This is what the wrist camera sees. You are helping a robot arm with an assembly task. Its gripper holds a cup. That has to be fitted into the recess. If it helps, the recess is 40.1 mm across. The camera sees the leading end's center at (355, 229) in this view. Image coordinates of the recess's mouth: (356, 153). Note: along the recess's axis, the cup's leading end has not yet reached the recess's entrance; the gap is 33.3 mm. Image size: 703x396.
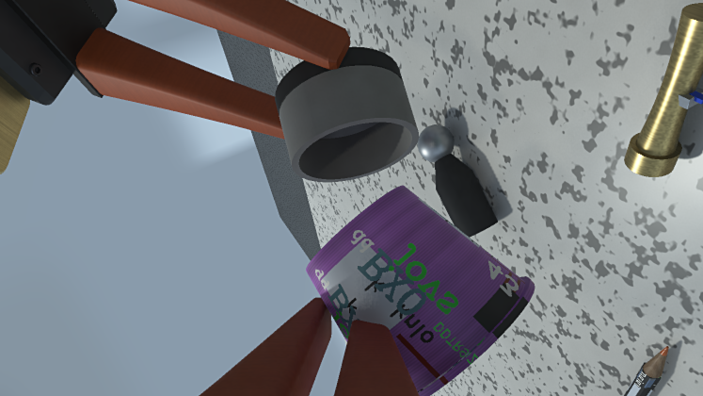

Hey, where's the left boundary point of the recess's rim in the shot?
(300, 168)

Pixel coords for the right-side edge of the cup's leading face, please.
(404, 187)

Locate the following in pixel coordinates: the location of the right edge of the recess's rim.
(412, 138)

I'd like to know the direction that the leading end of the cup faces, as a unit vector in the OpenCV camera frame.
[-0.65, -0.76, 0.01]

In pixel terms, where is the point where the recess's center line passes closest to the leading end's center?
(381, 244)

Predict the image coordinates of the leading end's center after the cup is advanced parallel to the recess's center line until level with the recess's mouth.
(326, 121)

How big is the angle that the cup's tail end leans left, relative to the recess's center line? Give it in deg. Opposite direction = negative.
-25.4

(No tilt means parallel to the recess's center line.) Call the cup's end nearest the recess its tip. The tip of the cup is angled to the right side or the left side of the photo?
It is angled to the left side.

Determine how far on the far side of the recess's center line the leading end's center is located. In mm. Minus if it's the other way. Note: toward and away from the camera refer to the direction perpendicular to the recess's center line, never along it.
-26.2

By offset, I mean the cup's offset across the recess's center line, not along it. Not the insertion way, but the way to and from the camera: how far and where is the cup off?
26.2 mm too close to the camera

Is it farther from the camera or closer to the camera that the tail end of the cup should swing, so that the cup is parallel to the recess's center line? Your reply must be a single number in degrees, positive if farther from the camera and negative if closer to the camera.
-8.5

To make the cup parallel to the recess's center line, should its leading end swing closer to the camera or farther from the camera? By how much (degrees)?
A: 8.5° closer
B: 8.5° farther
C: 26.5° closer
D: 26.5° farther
B

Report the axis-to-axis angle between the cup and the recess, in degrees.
26.7
